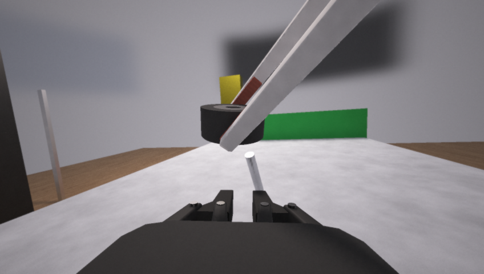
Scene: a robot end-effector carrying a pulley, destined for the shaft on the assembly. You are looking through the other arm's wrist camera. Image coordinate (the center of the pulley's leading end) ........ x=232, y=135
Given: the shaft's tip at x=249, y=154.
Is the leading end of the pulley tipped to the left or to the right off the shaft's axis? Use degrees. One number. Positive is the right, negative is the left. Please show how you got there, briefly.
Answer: Leading end at x=232, y=135
10 mm back along its center line: x=233, y=119
If it were straight, that would be at x=228, y=121
The difference has a component of 5.1 px to the right
At about 1.64 px/mm, that's 5.1 / 1.64 = 3.1 mm
Its back end leans asin(3.1 / 10) = 18° that way, so its leading end points to the left
=> -18
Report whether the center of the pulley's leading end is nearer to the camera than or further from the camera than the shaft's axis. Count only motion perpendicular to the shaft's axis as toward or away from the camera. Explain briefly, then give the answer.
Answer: Leading end at x=232, y=135, shaft at x=249, y=154
Gap along the axis ≈ 29.7 mm
Pushed straight on, it lands at x=244, y=170
Its miss has a component of 13.8 px nearer to the camera
Scale that way ≈ 0.79 px/mm
Offset = 13.8 / 0.79 = 17.5 mm
=> nearer
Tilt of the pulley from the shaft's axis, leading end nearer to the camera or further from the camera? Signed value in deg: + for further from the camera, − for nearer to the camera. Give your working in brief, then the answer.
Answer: Leading end at x=232, y=135
10 mm back along its center line: x=233, y=119
If it were straight, that would be at x=228, y=121
The difference has a component of 1.1 px further from the camera
At about 0.61 px/mm, that's 1.1 / 0.61 = 1.8 mm
Its back end leans asin(1.8 / 10) = 10° that way, so its leading end points nearer to the camera
=> -10
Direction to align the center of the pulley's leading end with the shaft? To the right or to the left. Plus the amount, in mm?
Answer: 7.5 mm right
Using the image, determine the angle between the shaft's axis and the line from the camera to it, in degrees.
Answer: 55
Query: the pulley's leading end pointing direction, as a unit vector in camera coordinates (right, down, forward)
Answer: [-0.04, 0.96, 0.28]
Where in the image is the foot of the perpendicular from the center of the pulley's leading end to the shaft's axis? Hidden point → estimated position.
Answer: x=240, y=121
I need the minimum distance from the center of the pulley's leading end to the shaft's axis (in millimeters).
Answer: 19.0
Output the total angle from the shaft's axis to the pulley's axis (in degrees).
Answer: 21
